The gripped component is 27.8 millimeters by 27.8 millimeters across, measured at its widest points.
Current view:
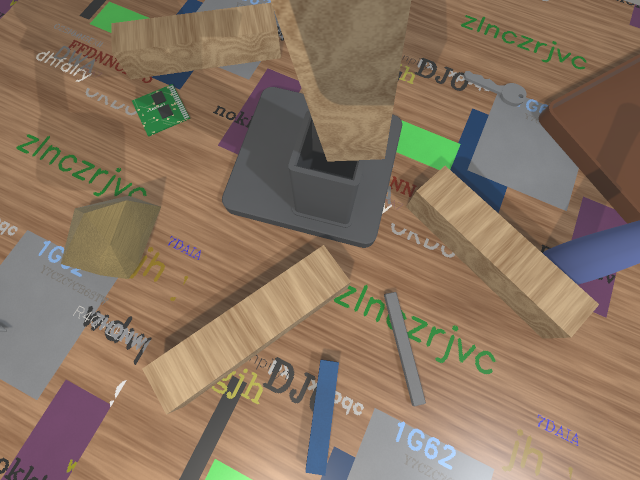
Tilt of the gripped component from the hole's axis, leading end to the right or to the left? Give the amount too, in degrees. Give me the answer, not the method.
6° right
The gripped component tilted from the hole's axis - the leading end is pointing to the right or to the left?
Right
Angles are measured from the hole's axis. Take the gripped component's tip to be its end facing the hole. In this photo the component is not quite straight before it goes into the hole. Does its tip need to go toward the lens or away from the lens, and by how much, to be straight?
Toward the lens, 12°
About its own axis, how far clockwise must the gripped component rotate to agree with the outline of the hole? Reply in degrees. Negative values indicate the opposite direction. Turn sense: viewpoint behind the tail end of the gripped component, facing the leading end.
15
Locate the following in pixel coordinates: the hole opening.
[331, 146]
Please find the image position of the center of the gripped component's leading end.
[355, 132]
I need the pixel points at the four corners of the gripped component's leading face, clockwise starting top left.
[326, 107], [383, 104], [384, 159], [327, 161]
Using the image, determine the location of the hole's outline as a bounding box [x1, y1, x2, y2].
[296, 116, 365, 178]
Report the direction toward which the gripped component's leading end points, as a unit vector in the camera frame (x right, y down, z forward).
[0.12, 0.11, 0.99]
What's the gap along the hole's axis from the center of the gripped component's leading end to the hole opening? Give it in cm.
1.3 cm
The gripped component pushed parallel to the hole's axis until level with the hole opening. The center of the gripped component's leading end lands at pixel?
[352, 146]
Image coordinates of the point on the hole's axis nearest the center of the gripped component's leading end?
[332, 132]
